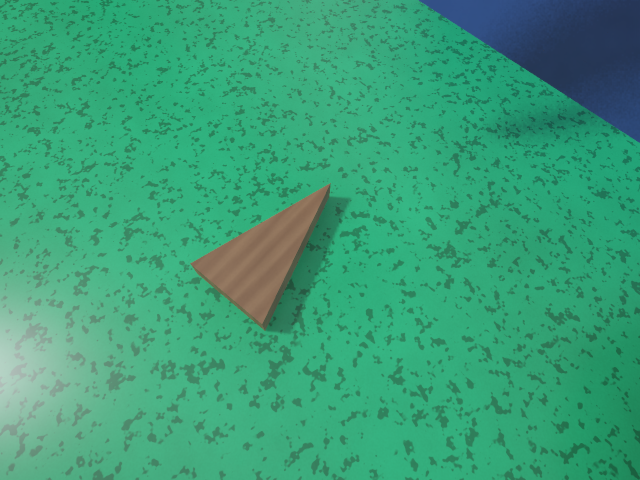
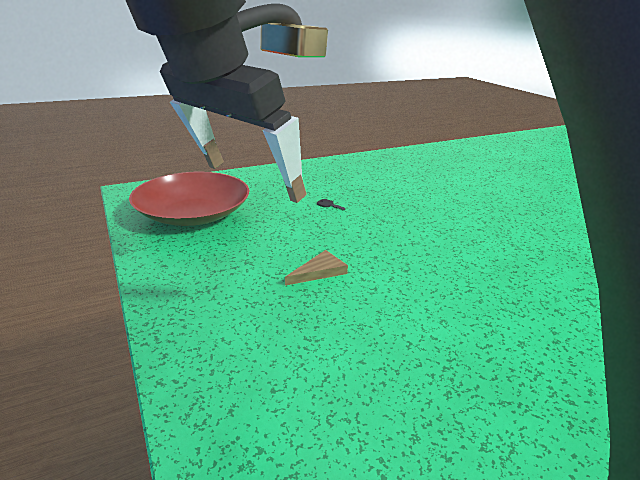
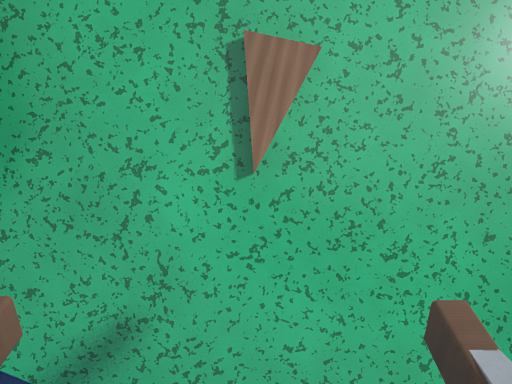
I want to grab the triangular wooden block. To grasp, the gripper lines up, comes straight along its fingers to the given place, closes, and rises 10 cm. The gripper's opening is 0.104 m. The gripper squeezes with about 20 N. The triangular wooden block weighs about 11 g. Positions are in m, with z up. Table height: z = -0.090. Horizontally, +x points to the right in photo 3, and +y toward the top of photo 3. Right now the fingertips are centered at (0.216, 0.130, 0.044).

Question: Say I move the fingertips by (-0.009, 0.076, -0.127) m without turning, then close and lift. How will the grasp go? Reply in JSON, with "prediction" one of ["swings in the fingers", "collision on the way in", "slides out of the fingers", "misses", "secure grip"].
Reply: {"prediction": "secure grip"}
